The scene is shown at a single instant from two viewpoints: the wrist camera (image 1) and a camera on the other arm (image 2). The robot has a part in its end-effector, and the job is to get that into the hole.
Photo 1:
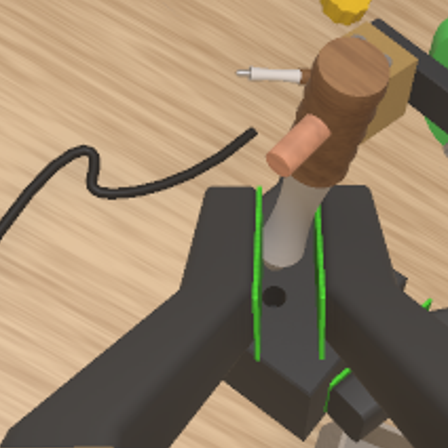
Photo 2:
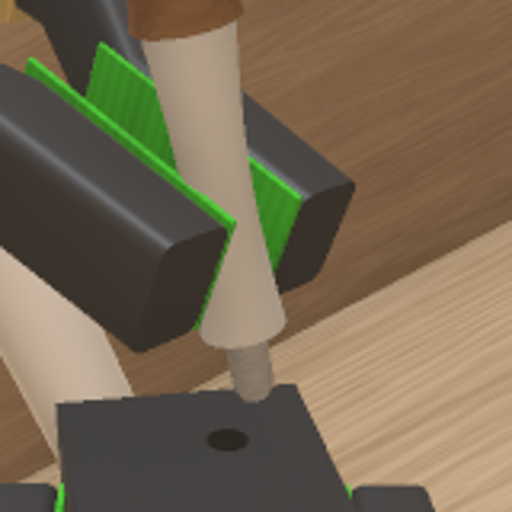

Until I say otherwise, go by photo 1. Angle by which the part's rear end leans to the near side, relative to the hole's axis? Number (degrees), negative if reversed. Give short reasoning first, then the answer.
Tip at (273, 263)
50 mm back along its center line: (337, 106)
If it were straight, that would be at (282, 70)
The difference has a component of 29.1 px to the near side
At about 5.55 px/mm, that's 29.1 / 5.55 = 5.2 mm
Its rear end leans asin(5.2 / 50) = 6° that way, so its tip points to the far side
So: 6

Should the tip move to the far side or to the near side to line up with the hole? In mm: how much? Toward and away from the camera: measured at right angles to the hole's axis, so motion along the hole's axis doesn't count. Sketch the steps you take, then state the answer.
Photo 1: tip at (273, 263), hole at (274, 296)
Photo 2: tip at (255, 394), hole at (227, 440)
Let g be the gap along the axis, d the offset away from photo 1's camera, and s the offset to the right in photo 1
s ≈ -0.5 mm
In photo 1 it looks 6.1 mm out along the axis: 0.49 g + 0.87 d = 6.1
In photo 2 it looks 4.6 mm out along the axis: 0.86 g - 0.35 d - 0.37 s = 4.6
Solving: g = 6.5 mm, d = 3.4 mm
So: near side, 3.4 mm

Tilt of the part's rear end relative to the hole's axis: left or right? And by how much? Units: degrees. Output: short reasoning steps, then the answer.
Tip at (273, 263)
50 mm back along its center line: (337, 106)
If it were straight, that would be at (282, 70)
The difference has a component of 56.0 px right
At about 7.54 px/mm, that's 56.0 / 7.54 = 7.4 mm
Its rear end leans asin(7.4 / 50) = 9° that way, so its tip points left
So: right, 9°
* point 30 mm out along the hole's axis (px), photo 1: (279, 203)
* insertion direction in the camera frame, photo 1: [-0.05, 0.57, 0.82]
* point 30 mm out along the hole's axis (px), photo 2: (230, 156)
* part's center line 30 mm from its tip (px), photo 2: (201, 100)
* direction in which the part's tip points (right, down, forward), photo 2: [0.18, 0.80, 0.58]
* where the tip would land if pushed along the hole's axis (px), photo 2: (254, 449)
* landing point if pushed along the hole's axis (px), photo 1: (272, 281)

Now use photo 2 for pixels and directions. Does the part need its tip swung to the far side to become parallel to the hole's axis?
no

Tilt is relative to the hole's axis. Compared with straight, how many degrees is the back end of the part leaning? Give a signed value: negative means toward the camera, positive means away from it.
-2°
